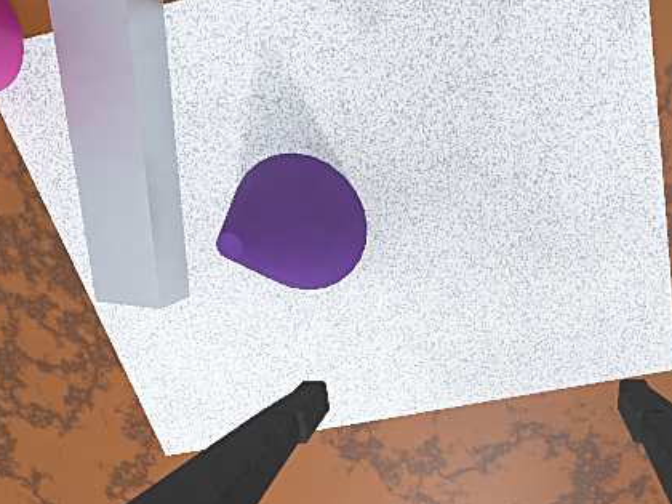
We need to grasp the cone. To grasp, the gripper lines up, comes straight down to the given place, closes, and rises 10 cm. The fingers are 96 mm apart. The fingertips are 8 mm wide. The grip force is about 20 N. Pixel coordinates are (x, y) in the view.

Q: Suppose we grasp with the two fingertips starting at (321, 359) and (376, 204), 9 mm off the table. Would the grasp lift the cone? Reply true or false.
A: false
